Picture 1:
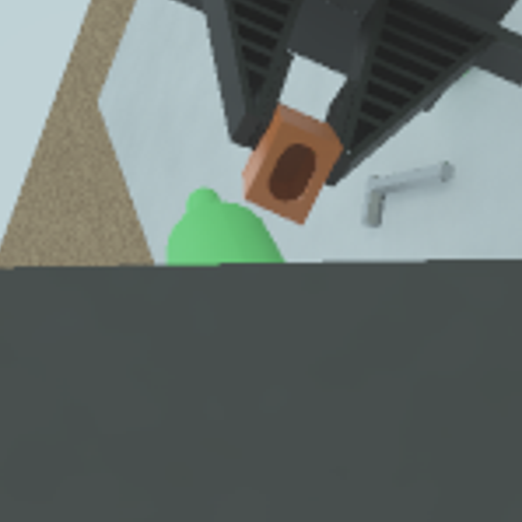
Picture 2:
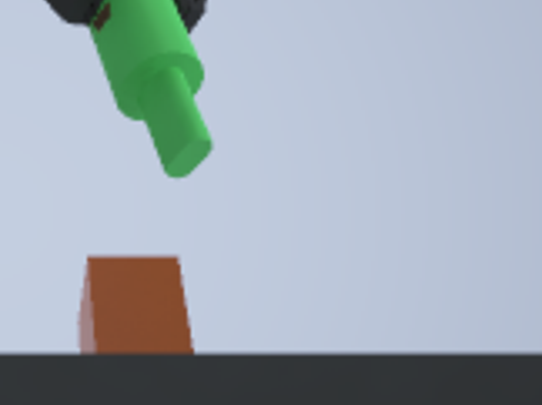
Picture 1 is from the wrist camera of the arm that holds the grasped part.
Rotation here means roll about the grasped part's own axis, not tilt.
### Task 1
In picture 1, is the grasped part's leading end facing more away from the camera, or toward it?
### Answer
Away
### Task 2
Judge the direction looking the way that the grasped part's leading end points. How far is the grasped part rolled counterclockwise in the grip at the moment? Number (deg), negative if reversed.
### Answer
3
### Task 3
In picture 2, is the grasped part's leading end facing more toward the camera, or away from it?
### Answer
Toward
